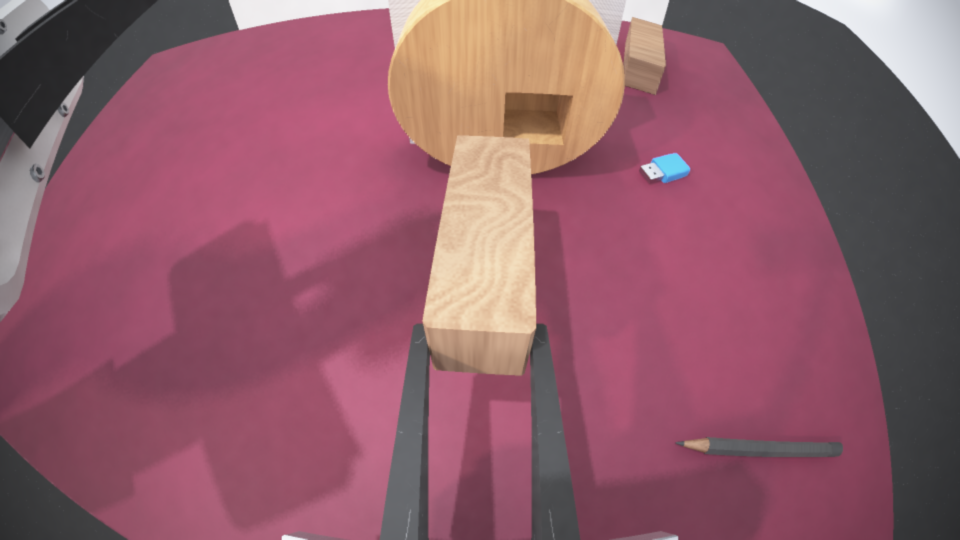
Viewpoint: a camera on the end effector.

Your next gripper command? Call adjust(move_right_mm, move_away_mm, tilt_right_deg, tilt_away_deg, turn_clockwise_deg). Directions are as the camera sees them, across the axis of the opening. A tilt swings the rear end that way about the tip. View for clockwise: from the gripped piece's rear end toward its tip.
adjust(22.5, 5.3, 2, 9, 0)
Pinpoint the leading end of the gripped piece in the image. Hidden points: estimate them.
(492, 163)
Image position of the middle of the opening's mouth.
(536, 119)
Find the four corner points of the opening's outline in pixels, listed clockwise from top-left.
(505, 92), (573, 95), (563, 144), (502, 142)
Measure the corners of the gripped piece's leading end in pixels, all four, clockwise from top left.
(460, 136), (525, 139), (521, 189), (462, 186)
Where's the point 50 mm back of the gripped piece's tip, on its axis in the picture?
(486, 246)
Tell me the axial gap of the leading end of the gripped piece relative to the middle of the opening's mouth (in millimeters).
36.5 mm
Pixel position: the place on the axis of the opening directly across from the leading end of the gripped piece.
(542, 169)
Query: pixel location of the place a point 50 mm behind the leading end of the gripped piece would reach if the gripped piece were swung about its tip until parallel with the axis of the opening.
(493, 258)
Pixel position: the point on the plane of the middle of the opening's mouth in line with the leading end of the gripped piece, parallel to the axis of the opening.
(491, 114)
